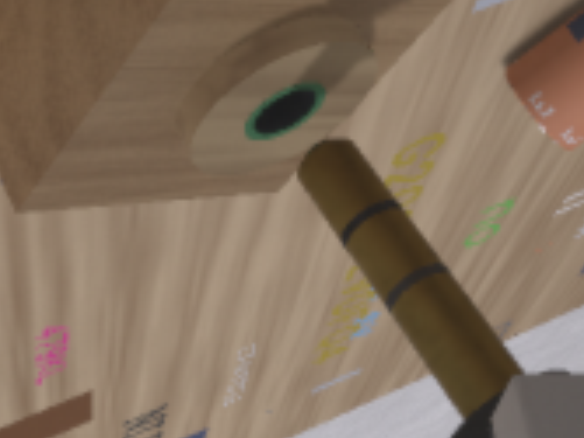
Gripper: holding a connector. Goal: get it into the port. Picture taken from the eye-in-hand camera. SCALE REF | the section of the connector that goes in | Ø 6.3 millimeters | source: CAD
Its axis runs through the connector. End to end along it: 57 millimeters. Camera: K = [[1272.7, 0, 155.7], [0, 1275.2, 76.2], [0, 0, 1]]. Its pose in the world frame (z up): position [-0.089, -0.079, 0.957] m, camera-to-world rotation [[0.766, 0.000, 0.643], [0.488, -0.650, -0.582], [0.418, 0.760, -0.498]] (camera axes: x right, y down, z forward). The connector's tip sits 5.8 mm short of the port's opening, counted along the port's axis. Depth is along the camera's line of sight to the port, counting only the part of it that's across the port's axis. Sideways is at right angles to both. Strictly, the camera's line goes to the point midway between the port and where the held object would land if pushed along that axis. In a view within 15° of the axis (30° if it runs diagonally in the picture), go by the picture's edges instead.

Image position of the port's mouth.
(285, 111)

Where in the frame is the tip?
(321, 155)

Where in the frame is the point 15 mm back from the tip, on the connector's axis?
(407, 275)

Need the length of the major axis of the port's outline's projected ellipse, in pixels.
72

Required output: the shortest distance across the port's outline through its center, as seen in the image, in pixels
31

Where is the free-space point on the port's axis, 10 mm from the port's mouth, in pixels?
(335, 194)

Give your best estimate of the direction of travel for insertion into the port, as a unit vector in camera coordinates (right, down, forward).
[-0.42, -0.76, 0.50]

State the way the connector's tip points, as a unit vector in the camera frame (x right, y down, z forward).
[-0.42, -0.66, 0.62]

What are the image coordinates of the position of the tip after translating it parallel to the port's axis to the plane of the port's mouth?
(292, 107)

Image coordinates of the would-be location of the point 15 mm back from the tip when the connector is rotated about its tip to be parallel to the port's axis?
(402, 288)

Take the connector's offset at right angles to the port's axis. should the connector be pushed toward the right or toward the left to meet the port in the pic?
toward the left

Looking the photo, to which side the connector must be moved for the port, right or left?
Left

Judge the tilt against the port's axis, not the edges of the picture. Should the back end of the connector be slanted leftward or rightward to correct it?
It should be slanted leftward.

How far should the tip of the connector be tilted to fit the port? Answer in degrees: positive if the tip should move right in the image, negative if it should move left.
+4°

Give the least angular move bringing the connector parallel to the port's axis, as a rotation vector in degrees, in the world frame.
[8, 5, 0]

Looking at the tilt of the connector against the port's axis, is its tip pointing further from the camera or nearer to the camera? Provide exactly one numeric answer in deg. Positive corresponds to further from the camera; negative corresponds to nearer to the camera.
8

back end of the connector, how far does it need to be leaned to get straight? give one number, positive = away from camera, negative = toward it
+8°

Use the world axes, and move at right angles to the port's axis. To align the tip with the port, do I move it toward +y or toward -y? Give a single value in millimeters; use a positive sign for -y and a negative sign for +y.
0.6

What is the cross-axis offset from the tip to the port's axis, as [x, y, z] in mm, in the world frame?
[-0.6, -0.6, 0.0]
